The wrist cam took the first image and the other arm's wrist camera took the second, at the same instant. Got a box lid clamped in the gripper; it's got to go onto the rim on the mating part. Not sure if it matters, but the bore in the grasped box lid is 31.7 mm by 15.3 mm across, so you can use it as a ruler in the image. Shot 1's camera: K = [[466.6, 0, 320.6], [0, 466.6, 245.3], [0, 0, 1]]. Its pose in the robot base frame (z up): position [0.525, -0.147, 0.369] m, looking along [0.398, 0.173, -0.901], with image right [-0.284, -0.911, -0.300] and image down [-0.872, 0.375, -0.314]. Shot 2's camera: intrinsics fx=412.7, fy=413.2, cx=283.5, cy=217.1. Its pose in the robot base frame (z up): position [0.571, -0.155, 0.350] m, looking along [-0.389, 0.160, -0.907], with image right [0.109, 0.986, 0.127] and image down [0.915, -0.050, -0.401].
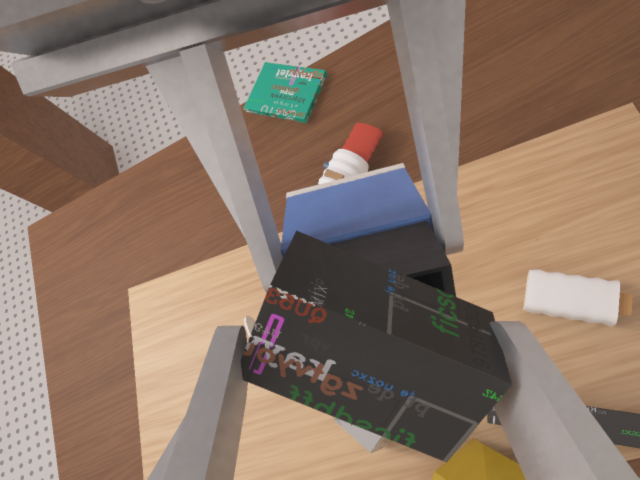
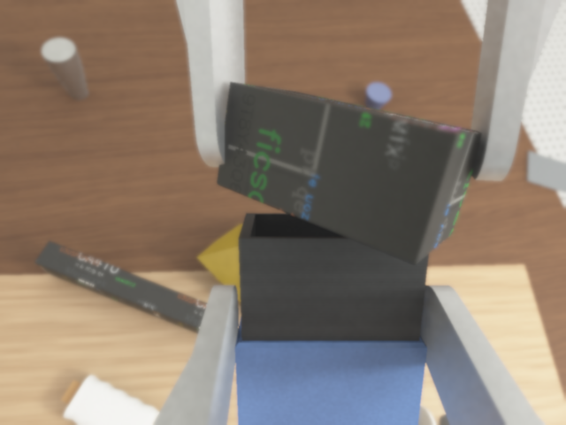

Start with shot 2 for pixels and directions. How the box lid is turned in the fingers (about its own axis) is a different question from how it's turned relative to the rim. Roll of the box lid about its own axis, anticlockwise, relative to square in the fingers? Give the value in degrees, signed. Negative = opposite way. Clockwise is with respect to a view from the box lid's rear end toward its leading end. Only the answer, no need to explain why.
-21.0
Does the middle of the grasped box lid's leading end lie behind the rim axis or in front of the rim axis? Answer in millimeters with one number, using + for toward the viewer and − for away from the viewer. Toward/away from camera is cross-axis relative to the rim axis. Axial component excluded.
3.7
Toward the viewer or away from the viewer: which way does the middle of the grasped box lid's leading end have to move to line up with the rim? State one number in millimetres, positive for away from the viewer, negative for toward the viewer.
3.7
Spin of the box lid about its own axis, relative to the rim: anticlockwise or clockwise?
Clockwise
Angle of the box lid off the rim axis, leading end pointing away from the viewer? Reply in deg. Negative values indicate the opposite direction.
0.6
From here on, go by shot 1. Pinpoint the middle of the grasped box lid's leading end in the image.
(372, 311)
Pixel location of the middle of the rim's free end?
(373, 316)
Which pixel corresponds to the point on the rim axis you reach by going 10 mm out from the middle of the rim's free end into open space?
(380, 352)
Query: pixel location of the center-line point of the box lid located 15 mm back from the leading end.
(365, 373)
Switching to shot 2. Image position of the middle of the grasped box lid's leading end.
(331, 210)
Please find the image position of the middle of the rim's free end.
(329, 224)
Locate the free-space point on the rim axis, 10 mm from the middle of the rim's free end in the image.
(331, 167)
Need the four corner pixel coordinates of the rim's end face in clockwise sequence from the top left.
(245, 213), (405, 213), (430, 238), (238, 238)
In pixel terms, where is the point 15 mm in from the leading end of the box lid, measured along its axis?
(353, 116)
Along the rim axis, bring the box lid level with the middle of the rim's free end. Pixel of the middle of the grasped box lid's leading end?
(330, 231)
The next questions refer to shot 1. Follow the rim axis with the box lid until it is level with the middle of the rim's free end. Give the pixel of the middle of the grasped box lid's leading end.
(370, 299)
